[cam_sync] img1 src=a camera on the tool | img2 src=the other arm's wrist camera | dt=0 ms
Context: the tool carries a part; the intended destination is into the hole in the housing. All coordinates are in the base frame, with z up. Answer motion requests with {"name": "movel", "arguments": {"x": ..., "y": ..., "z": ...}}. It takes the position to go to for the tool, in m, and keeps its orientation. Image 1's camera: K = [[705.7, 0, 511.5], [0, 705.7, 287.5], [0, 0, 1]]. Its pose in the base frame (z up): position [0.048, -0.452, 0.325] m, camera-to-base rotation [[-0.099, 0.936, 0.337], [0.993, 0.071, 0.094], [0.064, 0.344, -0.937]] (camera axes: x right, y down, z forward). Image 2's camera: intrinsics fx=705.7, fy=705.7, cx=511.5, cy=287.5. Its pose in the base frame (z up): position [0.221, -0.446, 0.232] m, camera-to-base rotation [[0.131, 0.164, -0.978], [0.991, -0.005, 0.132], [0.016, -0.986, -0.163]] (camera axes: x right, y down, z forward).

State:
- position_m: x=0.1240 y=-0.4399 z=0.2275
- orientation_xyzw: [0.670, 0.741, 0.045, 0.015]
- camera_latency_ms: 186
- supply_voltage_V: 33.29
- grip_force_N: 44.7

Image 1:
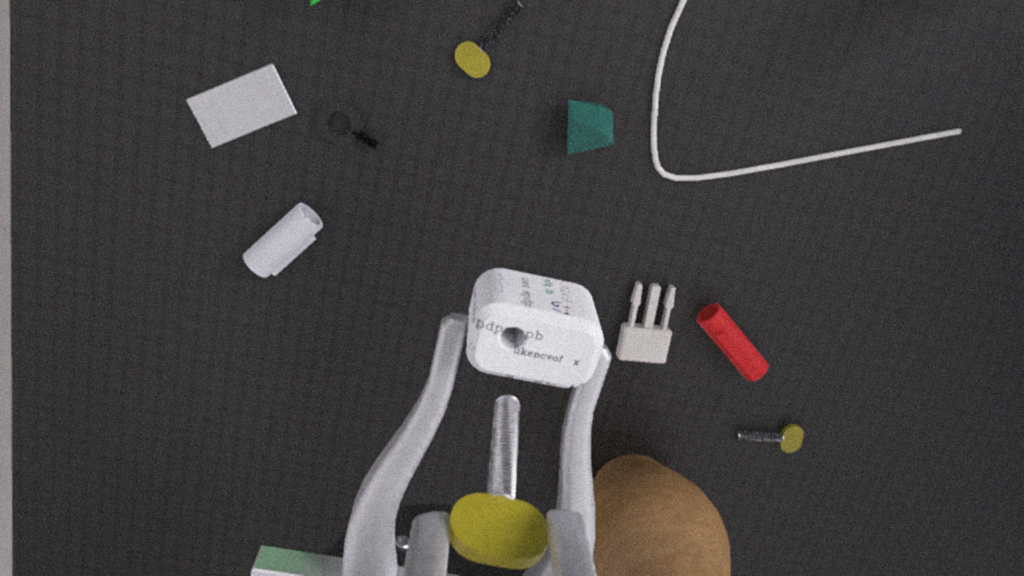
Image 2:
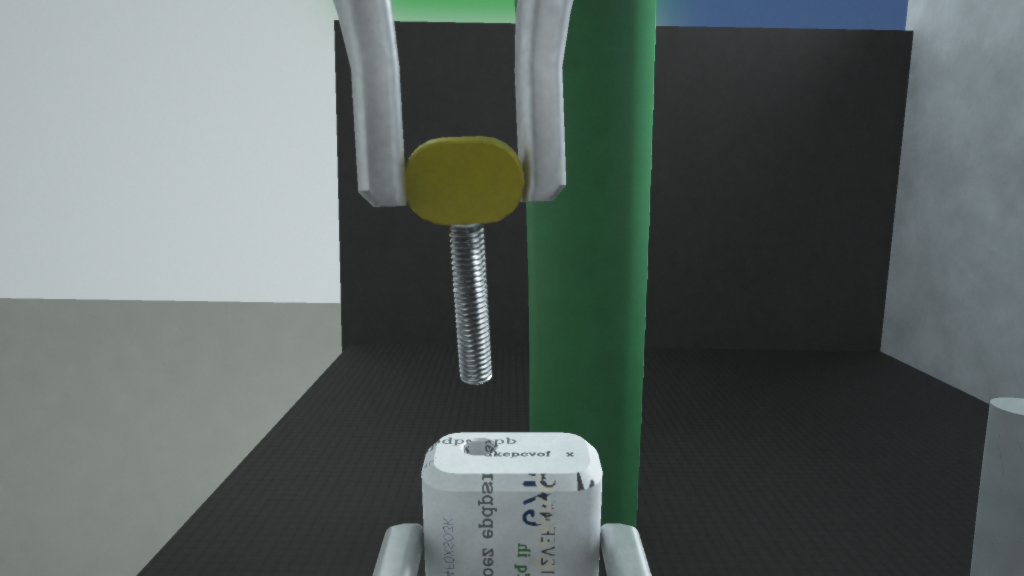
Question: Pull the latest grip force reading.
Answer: 44.7 N
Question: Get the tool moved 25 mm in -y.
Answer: {"name": "movel", "arguments": {"x": 0.1240, "y": -0.4649, "z": 0.2275}}
